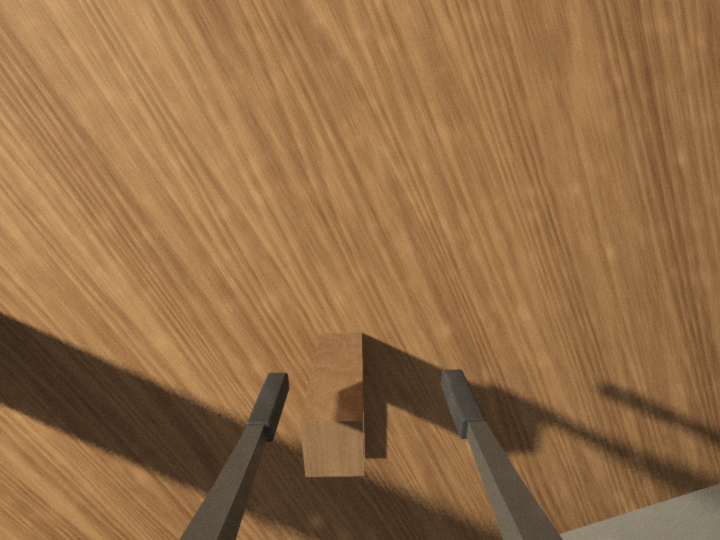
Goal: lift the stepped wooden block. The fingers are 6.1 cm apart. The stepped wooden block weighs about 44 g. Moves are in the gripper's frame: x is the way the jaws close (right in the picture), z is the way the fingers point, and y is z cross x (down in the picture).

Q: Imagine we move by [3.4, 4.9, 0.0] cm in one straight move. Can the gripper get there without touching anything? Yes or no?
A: No

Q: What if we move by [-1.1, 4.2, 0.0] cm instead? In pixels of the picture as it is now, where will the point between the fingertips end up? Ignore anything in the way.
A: [341, 459]

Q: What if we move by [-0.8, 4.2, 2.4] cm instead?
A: [350, 418]
